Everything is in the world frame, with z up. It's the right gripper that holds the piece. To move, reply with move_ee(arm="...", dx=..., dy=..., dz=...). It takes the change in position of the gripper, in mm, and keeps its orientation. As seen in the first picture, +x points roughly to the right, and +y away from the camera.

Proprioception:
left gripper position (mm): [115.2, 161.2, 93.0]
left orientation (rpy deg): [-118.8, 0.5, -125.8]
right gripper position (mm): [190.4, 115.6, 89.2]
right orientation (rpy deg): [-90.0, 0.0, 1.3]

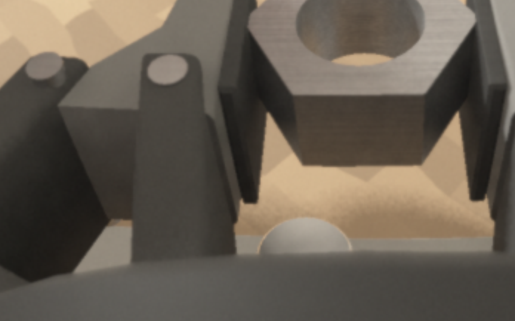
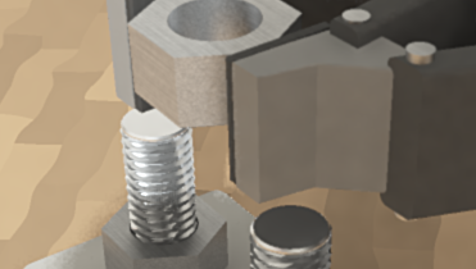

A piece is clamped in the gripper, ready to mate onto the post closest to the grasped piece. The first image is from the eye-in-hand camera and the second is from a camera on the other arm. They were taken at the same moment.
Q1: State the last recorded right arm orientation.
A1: [-90.0, 0.0, 1.3]

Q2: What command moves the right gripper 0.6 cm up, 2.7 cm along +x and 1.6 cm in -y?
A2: move_ee(arm="right", dx=27.0, dy=-16.0, dz=6.0)

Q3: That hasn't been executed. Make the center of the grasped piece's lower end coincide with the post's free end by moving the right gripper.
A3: move_ee(arm="right", dx=-9.4, dy=-9.0, dz=-29.0)
